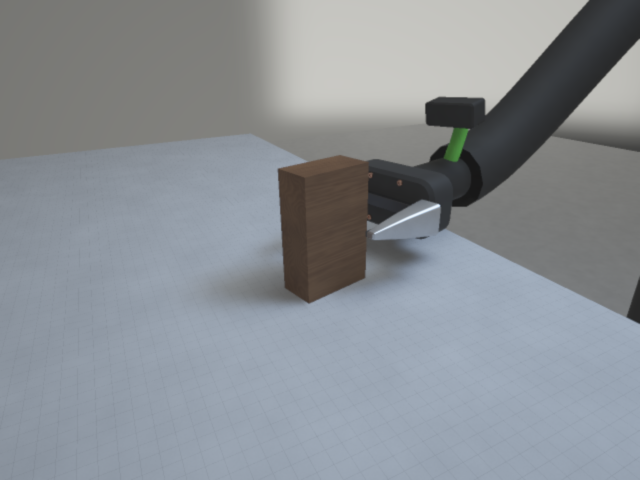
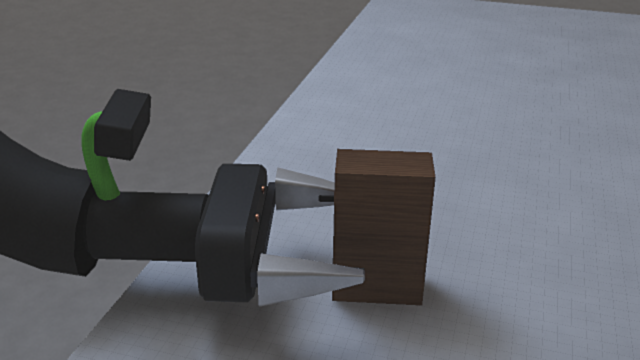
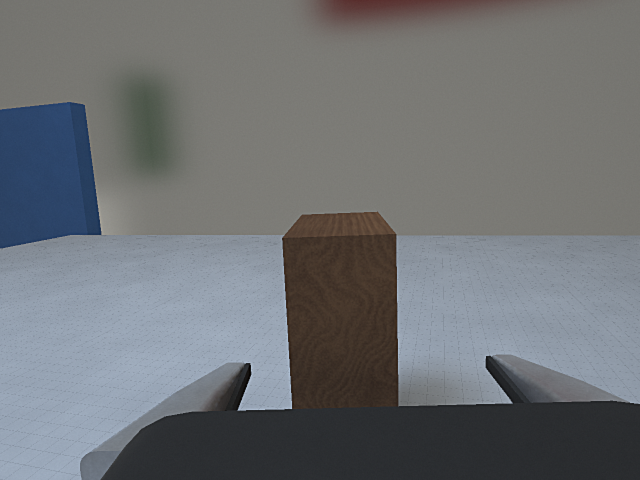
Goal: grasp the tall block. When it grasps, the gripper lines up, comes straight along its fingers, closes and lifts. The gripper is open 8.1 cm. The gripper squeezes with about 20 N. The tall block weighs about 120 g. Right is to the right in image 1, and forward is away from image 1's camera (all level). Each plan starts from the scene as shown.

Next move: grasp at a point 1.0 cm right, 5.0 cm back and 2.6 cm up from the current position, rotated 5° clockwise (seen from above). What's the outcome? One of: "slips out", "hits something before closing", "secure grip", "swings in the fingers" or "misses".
hits something before closing

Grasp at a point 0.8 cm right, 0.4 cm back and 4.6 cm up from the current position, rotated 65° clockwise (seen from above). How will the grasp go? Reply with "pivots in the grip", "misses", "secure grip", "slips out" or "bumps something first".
slips out

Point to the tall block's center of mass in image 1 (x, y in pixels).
(324, 227)

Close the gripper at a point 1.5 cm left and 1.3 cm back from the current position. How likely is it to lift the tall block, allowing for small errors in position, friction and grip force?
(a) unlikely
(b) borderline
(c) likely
c

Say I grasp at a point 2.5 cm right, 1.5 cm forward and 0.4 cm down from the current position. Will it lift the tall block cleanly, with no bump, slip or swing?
No

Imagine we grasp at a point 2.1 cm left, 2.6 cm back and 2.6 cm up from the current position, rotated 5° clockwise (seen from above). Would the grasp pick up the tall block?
Yes

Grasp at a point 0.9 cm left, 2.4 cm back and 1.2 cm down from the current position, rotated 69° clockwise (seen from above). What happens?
A finger hits the tall block on the way in.

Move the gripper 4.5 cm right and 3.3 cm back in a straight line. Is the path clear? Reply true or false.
false

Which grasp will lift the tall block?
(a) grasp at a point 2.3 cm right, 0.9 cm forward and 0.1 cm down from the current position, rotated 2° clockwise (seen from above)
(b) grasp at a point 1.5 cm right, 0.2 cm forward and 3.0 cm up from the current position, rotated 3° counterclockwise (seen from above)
(b)

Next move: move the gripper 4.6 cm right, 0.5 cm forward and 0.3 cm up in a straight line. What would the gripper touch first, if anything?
Nothing
